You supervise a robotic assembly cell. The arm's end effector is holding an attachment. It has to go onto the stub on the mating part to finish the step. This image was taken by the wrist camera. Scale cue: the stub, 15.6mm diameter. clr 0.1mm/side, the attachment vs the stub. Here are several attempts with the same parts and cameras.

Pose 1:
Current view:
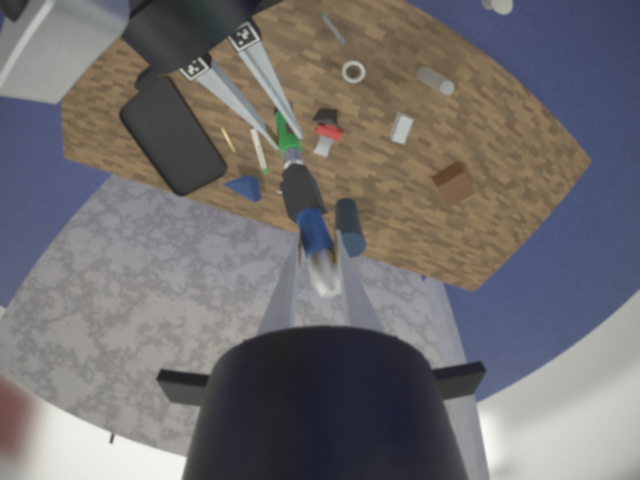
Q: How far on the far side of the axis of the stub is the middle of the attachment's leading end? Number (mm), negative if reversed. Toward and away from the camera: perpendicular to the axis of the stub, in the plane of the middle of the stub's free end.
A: 0.0

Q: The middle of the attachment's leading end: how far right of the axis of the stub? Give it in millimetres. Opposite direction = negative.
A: -0.1

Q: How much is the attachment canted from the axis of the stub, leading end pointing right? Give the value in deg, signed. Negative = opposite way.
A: -5.0

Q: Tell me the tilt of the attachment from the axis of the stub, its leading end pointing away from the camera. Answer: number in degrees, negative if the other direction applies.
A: -3.9
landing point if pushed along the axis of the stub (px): [294, 168]
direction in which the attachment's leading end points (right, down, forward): [-0.28, -0.87, 0.40]

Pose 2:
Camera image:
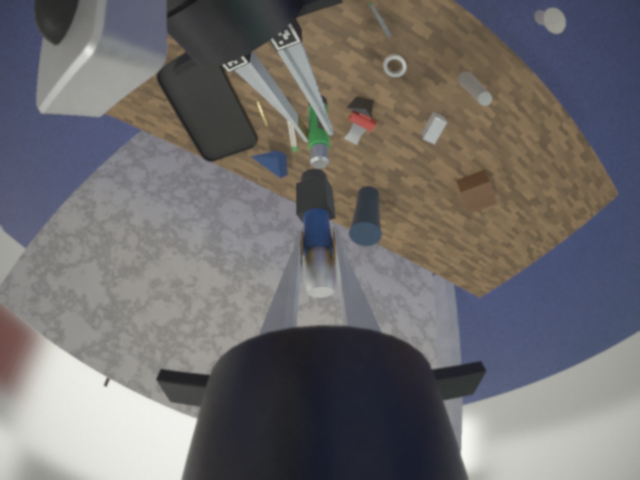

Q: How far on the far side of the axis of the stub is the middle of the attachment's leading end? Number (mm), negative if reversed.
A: +2.4

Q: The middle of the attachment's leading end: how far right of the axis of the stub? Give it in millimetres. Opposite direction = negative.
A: -5.0

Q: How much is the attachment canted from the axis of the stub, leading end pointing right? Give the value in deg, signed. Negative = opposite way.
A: -1.8

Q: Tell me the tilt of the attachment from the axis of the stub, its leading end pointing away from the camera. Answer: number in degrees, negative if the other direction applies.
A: +10.2
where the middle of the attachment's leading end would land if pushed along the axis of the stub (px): [313, 166]
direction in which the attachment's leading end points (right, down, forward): [-0.06, -0.83, 0.55]

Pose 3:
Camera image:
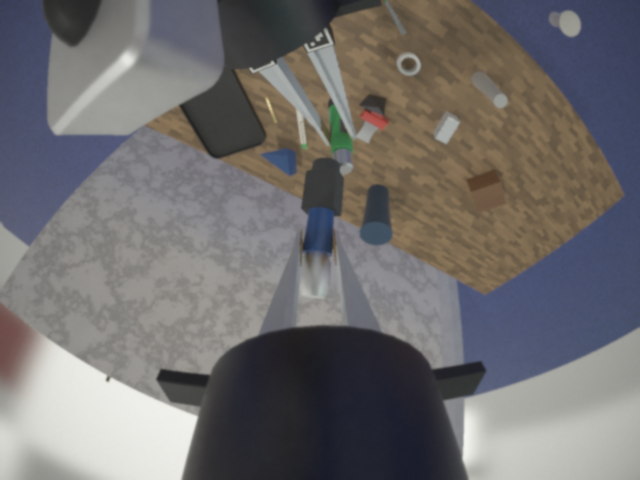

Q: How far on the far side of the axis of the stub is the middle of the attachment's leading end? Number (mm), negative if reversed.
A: -10.9

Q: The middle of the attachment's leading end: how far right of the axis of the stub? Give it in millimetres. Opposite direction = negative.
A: -13.0

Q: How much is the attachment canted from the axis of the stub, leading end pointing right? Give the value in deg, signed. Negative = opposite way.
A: +7.4

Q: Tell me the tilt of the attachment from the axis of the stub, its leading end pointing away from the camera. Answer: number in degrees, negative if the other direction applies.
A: -4.1
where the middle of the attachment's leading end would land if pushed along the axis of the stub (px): [326, 163]
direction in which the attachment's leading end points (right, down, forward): [0.10, -0.95, 0.29]

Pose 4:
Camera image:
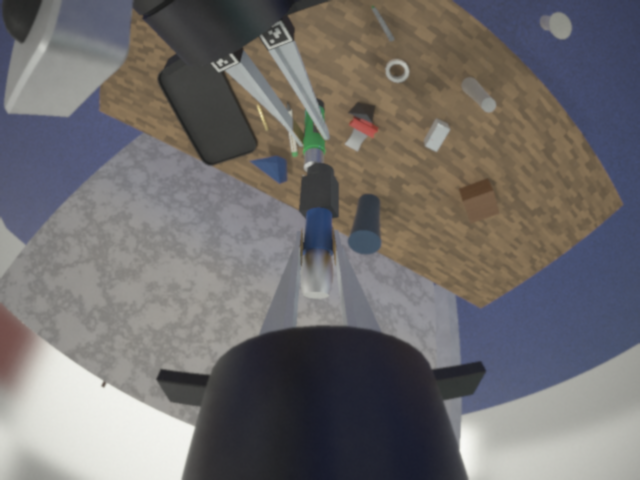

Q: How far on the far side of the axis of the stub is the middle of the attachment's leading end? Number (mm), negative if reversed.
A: -0.1

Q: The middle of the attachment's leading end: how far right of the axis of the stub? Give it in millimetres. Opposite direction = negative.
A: +5.3

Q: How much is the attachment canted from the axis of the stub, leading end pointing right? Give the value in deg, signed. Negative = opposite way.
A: +1.8

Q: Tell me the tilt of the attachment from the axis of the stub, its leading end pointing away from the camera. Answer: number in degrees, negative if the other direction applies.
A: +1.4
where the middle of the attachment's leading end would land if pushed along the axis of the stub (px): [320, 169]
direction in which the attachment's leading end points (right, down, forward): [0.03, -0.90, 0.44]

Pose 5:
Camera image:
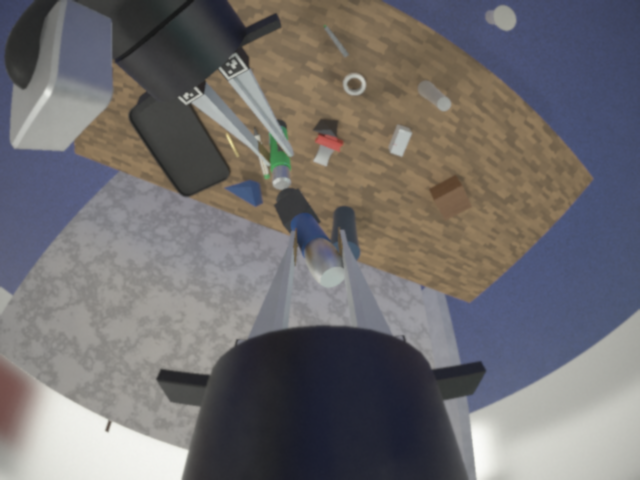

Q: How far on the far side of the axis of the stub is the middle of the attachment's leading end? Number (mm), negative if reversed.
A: +4.1

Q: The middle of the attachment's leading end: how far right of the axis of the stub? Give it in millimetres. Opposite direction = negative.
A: +4.2

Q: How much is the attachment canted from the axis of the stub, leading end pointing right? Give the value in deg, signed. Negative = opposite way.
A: -12.0

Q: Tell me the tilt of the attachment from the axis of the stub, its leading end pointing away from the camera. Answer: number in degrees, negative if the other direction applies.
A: +23.3
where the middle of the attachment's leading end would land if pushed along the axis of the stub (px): [287, 187]
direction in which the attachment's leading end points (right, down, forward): [-0.35, -0.57, 0.74]

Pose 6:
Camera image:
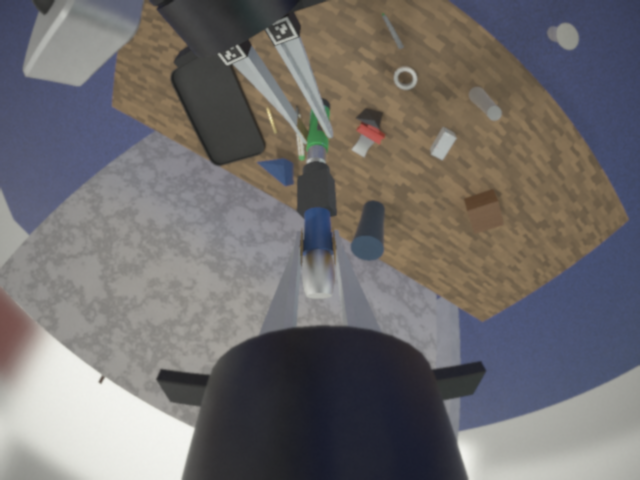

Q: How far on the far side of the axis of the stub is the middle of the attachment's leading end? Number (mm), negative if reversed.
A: -3.2

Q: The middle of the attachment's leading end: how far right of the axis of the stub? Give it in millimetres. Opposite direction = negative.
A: +0.4

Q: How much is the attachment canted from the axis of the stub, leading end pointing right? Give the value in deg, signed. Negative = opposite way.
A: -4.4

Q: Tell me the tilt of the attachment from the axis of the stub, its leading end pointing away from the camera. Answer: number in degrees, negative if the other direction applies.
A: -2.8
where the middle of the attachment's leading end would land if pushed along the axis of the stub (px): [316, 163]
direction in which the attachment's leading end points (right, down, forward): [-0.02, -0.92, 0.40]

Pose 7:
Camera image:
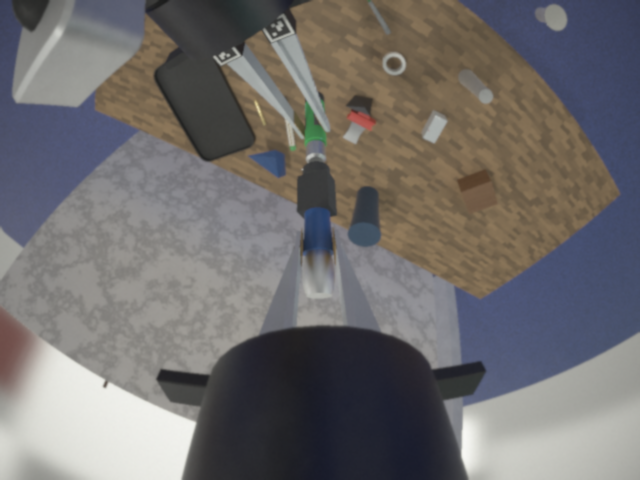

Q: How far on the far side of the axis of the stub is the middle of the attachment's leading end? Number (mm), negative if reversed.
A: 0.0

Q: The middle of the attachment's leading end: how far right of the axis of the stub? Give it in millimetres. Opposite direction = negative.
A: 0.0

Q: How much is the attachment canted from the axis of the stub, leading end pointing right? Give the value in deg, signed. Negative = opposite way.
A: 0.0

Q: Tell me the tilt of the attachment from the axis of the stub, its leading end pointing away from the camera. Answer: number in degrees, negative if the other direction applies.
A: 0.0
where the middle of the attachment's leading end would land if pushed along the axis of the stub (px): [316, 161]
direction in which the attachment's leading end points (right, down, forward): [-0.02, -0.92, 0.40]

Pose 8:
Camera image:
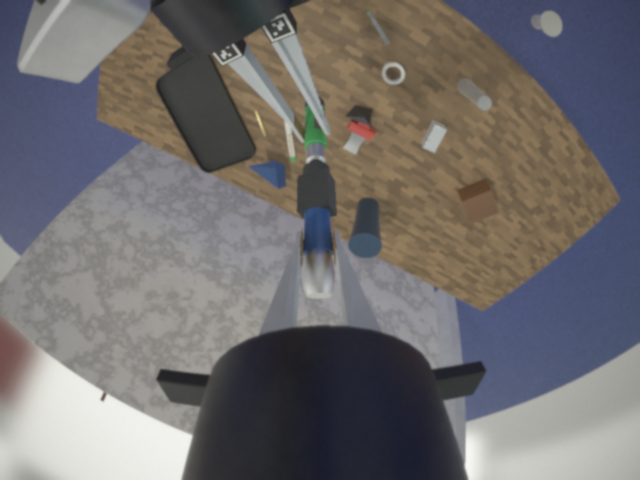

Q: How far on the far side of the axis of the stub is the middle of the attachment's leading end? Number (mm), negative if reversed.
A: +0.1

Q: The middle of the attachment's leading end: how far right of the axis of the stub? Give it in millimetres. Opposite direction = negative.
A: -0.1

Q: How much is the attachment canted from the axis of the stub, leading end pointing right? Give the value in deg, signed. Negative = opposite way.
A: 0.0

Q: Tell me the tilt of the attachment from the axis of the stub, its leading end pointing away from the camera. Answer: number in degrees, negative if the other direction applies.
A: -3.4
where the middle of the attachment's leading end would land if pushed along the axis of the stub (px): [316, 164]
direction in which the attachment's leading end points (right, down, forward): [-0.02, -0.92, 0.40]
